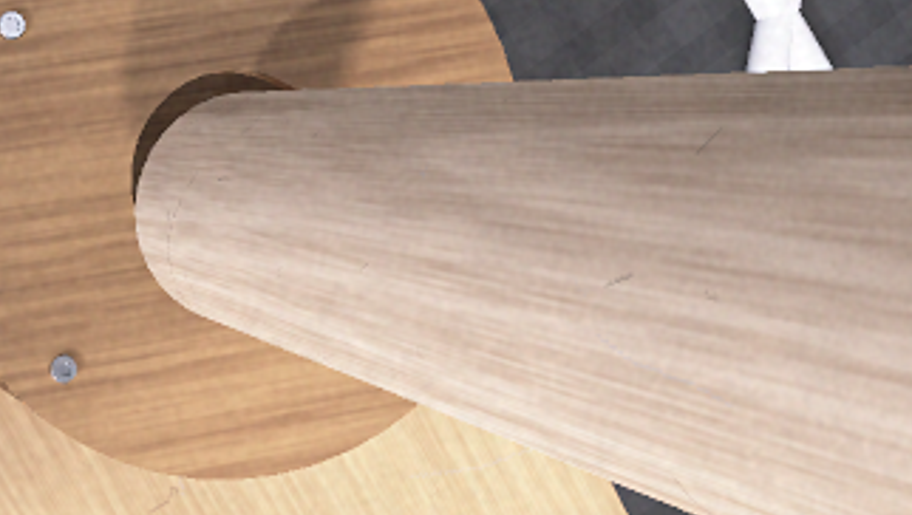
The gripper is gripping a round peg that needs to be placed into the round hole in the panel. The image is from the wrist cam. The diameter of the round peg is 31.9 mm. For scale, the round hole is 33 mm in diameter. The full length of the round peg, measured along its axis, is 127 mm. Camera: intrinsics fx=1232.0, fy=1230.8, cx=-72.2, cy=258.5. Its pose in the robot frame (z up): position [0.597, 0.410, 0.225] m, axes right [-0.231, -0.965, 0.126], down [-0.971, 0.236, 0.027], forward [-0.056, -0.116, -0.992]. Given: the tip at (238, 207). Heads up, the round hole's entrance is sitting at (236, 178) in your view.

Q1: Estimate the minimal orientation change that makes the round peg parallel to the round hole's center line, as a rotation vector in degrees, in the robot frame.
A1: [-2, 6, 0]

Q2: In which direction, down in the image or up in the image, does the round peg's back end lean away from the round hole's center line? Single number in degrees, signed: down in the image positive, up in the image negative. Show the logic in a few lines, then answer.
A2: Tip at (238, 207)
50 mm back along its center line: (452, 244)
If it were straight, that would be at (428, 200)
The difference has a component of 46.3 px down in the image
At about 10.06 px/mm, that's 46.3 / 10.06 = 4.6 mm
Its back end leans asin(4.6 / 50) = 5° that way, so its tip points up in the image
Answer: 5

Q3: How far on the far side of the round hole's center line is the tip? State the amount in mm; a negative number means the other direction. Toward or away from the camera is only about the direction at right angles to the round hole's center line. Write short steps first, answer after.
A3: Tip at (238, 207), round hole at (236, 178)
Gap along the axis ≈ 15.3 mm
Pushed straight in, it lands at (200, 208)
Its miss has a component of 37.2 px closer to the camera
Scale that way ≈ 6.34 px/mm
Offset = 37.2 / 6.34 = 5.9 mm
Answer: -5.9

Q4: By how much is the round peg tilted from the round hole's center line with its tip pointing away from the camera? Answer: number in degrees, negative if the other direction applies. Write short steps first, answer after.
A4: If it were straight, the round peg would be seen about 21° from end-on
It's seen about 25° from end-on
Its back end leans 25 - 21 = 4° farther from the camera, so its tip points closer to the camera
Answer: -4

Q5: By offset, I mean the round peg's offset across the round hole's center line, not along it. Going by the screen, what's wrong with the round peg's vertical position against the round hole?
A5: It's low

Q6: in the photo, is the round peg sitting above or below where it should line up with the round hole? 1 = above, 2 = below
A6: 2

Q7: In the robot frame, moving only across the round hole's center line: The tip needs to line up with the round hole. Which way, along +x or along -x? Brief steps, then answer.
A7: Move down in the image ≈ -4.2 mm, along [-0.99, 0.16, 0.00]
Move farther from the camera ≈ 5.9 mm, along [-0.16, -0.99, 0.00]
x: -4.2 × -0.99 + 5.9 × -0.16 = 3.2 mm
Answer: +x

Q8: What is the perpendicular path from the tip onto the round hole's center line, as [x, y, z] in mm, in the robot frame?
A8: [3.2, -6.5, 0.0]

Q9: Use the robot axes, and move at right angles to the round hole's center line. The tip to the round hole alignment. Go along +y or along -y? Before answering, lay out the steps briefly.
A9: Move down in the image ≈ -4.2 mm, along [-0.99, 0.16, 0.00]
Move farther from the camera ≈ 5.9 mm, along [-0.16, -0.99, 0.00]
y: -4.2 × 0.16 + 5.9 × -0.99 = -6.5 mm
Answer: -y

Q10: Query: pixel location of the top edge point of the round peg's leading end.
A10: (236, 107)

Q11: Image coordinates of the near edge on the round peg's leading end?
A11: (144, 214)

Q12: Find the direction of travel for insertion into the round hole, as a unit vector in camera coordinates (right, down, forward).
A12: [-0.13, -0.03, 0.99]

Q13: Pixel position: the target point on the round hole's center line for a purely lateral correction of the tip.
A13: (277, 174)
